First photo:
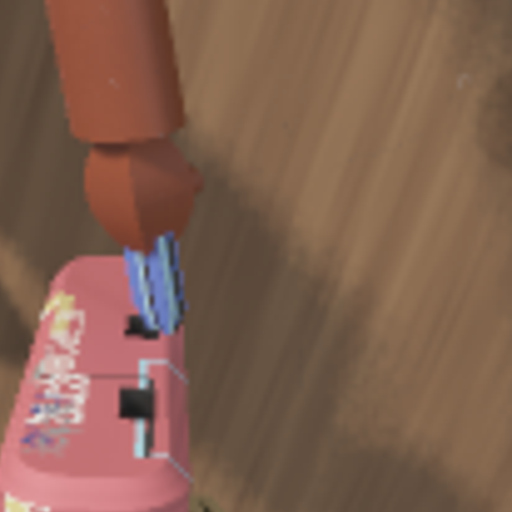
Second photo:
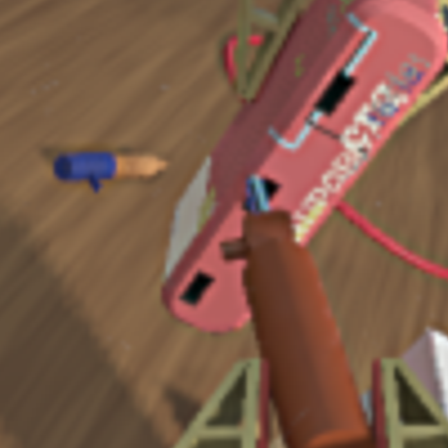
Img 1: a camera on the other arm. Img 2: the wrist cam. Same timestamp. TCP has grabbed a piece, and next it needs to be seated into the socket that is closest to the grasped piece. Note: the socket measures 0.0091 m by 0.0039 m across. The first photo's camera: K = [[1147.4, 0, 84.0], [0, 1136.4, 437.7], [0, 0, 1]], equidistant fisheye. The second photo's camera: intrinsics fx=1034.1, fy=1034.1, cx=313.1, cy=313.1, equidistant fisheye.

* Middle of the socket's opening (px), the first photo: x=141, y=326
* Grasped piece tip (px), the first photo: x=163, y=329
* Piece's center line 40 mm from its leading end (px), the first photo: x=111, y=34
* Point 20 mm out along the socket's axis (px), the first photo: x=145, y=181
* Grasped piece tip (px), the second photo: x=252, y=185
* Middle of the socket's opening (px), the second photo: x=260, y=197
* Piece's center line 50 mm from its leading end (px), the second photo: x=304, y=363
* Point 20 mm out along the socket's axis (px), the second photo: x=256, y=259
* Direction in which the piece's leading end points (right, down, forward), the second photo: [-0.21, -0.65, 0.73]
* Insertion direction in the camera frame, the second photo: [-0.01, -0.65, 0.76]
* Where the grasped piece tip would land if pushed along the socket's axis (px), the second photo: x=252, y=184
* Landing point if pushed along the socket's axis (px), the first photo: x=162, y=331

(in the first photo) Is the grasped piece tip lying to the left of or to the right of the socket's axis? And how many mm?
Right, 3 mm

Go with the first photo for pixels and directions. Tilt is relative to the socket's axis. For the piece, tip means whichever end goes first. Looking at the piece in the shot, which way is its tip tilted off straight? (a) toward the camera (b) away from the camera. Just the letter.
b

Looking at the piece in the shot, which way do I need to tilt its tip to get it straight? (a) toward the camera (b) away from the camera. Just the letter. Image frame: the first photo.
a

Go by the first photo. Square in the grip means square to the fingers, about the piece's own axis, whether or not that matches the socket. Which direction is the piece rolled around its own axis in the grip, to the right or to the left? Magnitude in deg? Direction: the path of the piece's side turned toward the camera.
Hard to tell from this view: somewhere between 21° left and 9° right. I'd look again from closer, or from another side.

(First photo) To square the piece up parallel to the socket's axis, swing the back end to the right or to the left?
Right

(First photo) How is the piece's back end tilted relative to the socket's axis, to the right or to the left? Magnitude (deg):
Left, 10°

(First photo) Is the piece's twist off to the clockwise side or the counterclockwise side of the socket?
counterclockwise

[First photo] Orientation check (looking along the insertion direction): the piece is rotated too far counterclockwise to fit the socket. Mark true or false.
True
